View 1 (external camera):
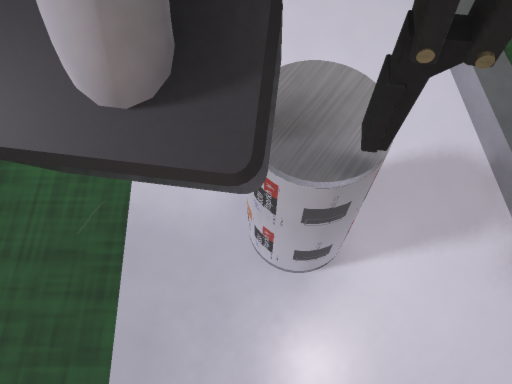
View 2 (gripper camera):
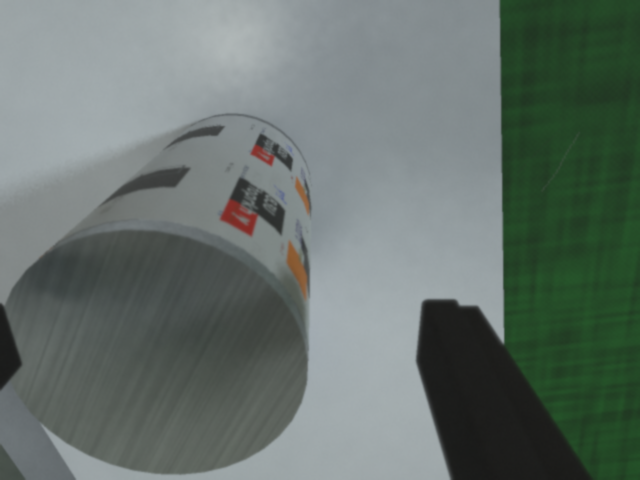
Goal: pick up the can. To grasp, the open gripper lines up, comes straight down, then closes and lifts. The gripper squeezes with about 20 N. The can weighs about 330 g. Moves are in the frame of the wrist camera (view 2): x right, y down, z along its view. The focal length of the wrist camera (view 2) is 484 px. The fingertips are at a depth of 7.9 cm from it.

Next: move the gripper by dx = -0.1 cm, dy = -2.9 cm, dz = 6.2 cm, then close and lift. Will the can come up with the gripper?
No

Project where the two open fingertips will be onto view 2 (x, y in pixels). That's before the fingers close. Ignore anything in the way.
[146, 193] and [371, 193]

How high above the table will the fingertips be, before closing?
7.2 cm

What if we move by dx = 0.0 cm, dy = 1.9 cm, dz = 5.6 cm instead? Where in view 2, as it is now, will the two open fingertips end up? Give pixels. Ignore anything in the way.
[141, 362] and [377, 360]

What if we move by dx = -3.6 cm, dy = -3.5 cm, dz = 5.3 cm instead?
[7, 168] and [248, 167]

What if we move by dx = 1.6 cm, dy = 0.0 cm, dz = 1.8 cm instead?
[148, 316] and [477, 314]

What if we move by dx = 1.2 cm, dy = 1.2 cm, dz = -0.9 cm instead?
[59, 430] and [516, 426]
